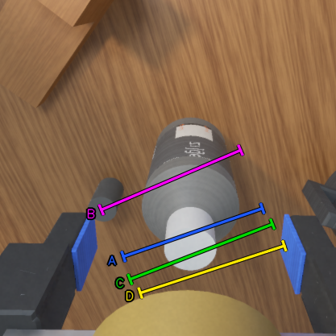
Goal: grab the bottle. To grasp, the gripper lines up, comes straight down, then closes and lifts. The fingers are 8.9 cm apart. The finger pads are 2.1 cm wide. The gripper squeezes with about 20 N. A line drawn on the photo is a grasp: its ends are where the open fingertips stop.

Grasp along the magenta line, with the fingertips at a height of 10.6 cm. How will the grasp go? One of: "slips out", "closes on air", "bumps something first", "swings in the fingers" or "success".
closes on air
